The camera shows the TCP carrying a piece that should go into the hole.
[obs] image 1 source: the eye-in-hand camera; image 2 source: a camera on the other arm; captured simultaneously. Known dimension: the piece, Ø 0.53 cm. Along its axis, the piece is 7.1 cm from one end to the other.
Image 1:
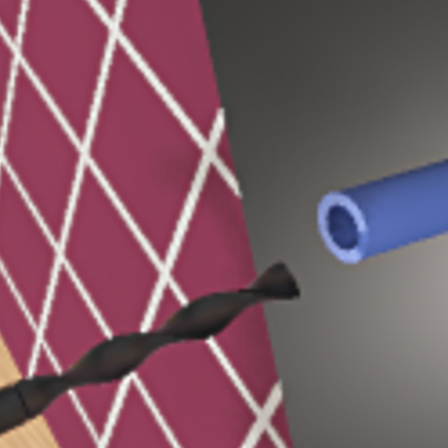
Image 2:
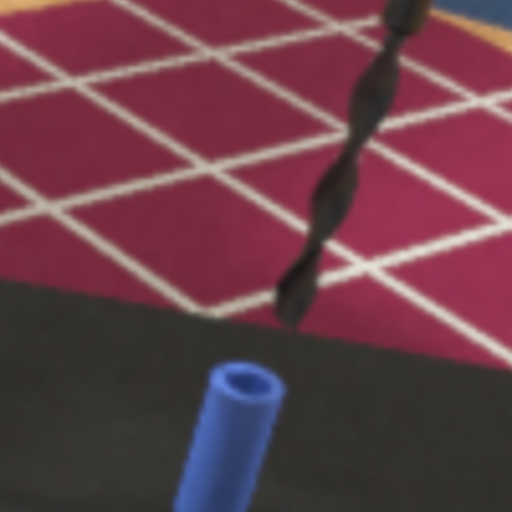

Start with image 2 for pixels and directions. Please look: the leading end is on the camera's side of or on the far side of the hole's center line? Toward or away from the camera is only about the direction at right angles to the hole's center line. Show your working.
Image 2: leading end at (284, 320), hole at (248, 382)
Image 1: leading end at (289, 278), hole at (342, 227)
Let g be the gap along the axis, d the offset away from image 2's camera, and s the offset to the right in image 2
s ≈ 2.1 mm
In image 2 it looks 9.0 mm out along the axis: 0.86 g + 0.5 d = 9.0
In image 1 it looks 4.3 mm across the axis (down is positive): 0.92 d - 0.39 s = 4.3
Solving: g = 7.2 mm, d = 5.6 mm
So: far side

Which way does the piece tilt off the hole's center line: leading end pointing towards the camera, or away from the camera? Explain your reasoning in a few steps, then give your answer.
If it were straight, the piece would be seen about 62° from end-on
It's seen about 71° from end-on
Its back end leans 71 - 62 = 9° away from the camera, so its leading end points towards the camera
So: towards
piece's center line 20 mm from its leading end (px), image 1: (156, 340)
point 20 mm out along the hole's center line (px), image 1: (211, 267)
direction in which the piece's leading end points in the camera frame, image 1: [0.91, -0.37, 0.20]
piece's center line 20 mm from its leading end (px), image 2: (340, 177)
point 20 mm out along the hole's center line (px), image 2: (288, 248)
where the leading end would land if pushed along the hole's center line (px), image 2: (270, 366)
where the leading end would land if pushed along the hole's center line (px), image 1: (334, 264)

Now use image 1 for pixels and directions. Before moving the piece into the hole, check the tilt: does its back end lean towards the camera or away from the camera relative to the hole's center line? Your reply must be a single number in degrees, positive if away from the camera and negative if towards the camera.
+7

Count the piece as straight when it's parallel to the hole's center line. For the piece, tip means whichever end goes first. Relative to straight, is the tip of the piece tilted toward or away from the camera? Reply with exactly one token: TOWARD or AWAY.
TOWARD

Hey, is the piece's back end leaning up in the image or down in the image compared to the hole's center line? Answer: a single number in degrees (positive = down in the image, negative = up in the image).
+7
